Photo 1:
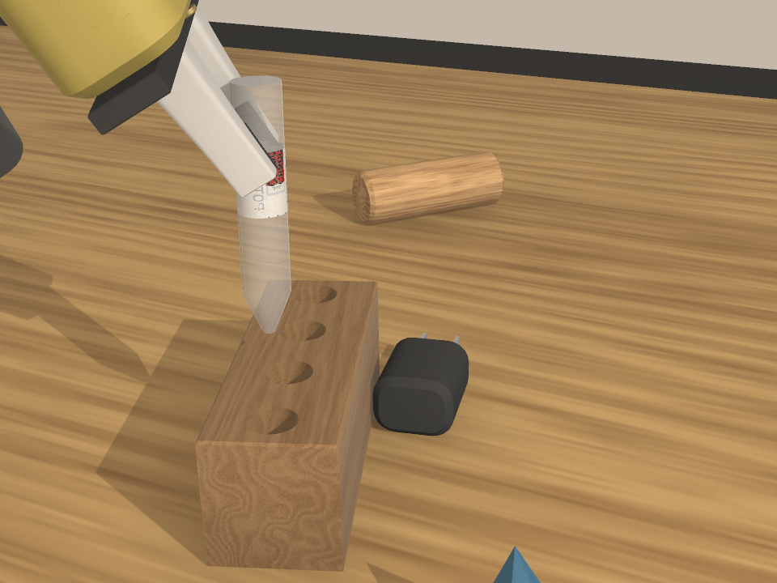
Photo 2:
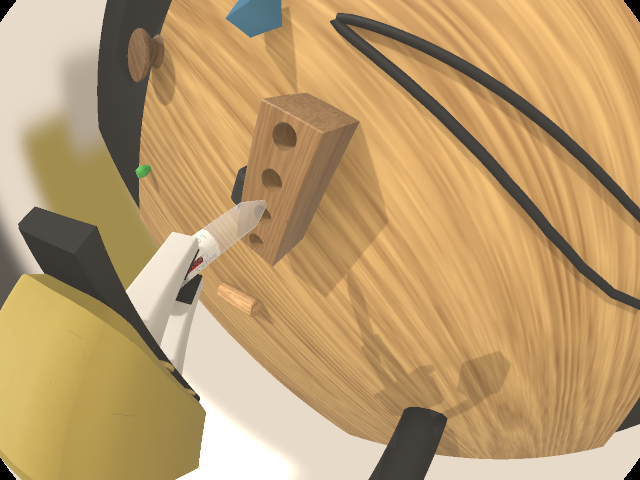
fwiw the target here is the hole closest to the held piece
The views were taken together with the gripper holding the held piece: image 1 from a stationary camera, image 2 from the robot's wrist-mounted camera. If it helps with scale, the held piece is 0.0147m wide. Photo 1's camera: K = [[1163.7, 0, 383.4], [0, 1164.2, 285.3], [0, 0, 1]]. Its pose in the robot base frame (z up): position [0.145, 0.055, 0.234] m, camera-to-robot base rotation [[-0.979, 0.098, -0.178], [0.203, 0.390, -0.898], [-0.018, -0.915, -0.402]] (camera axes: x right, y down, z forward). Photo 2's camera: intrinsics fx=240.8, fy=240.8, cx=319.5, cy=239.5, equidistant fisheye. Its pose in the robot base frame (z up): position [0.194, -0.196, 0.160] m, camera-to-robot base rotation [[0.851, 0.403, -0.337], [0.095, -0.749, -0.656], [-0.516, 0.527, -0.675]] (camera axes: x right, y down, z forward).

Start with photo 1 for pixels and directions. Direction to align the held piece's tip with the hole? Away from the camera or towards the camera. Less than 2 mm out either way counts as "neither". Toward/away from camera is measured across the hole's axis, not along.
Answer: Towards
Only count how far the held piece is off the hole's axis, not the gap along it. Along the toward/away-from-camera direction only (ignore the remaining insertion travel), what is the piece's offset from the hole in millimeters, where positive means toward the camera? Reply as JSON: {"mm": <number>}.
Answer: {"mm": -7}
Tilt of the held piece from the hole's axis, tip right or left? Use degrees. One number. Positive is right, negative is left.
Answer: -0.5
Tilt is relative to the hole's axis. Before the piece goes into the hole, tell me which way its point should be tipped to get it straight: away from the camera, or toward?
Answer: Away
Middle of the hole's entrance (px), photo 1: [288, 372]
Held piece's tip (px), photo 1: [269, 331]
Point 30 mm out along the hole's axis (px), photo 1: [283, 282]
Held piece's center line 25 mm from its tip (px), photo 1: [265, 254]
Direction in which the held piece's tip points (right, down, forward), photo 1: [0.01, 0.93, 0.36]
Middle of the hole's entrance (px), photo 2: [271, 181]
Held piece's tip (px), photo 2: [264, 202]
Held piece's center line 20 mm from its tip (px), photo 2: [238, 221]
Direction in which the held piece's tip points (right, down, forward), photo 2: [0.53, -0.56, 0.64]
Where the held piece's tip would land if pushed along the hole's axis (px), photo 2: [277, 194]
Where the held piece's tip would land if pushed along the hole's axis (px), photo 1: [271, 362]
